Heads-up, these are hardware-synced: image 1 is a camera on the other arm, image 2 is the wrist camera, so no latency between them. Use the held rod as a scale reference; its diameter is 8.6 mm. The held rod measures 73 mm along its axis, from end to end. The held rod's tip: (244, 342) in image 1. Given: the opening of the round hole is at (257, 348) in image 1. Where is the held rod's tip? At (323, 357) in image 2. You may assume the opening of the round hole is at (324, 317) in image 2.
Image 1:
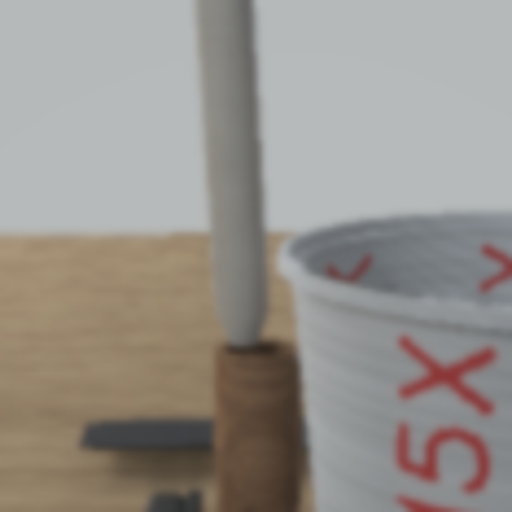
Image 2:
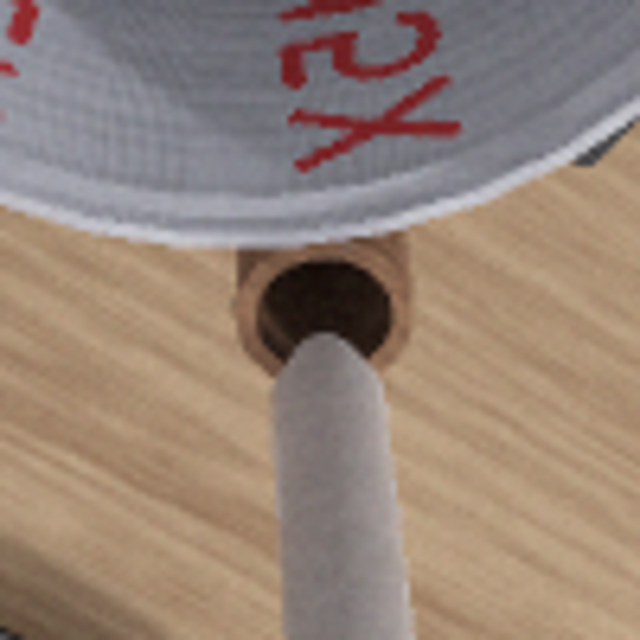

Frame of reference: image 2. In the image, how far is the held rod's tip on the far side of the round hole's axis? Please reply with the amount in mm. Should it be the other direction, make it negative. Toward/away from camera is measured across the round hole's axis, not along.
3.5

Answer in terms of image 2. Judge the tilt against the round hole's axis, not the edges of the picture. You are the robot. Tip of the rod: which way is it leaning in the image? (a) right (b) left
b

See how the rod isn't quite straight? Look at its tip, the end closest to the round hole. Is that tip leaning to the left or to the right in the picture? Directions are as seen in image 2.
Left
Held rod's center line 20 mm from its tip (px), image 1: (236, 213)
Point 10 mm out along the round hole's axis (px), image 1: (257, 284)
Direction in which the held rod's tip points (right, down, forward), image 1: [0.05, 0.94, 0.35]
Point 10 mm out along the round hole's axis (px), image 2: (327, 392)
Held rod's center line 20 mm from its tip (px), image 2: (338, 526)
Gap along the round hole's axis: 0.3 mm
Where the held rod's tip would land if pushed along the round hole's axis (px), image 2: (323, 355)
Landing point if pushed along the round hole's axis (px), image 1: (244, 344)

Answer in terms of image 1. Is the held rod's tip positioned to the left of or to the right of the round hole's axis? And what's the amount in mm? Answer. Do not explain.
Left, 2.1 mm
